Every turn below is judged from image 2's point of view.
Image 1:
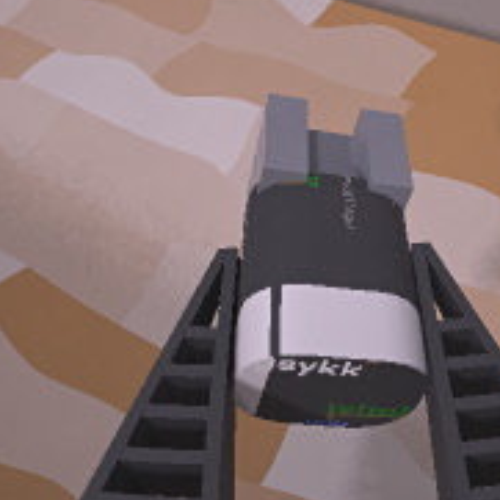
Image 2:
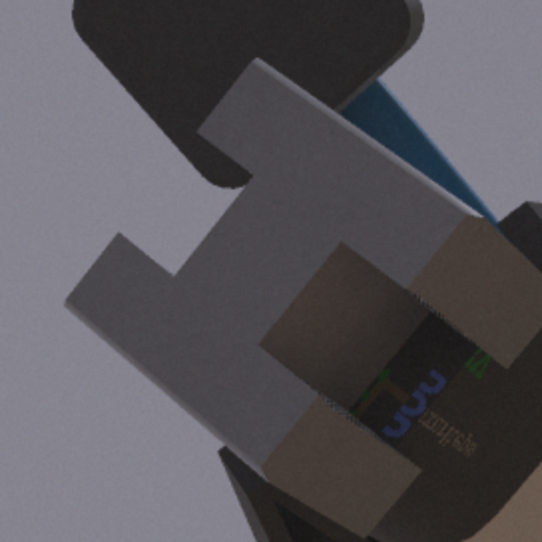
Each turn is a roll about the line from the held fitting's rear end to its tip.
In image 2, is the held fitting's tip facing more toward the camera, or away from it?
Toward

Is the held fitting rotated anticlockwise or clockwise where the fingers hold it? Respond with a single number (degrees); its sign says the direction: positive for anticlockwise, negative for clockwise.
14
